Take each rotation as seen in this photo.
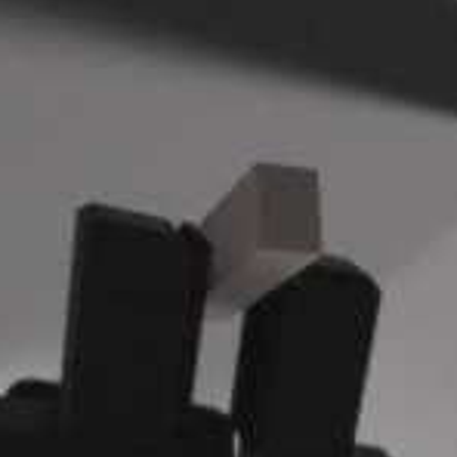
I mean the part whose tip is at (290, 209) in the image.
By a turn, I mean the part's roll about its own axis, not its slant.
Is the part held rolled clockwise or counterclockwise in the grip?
Counterclockwise
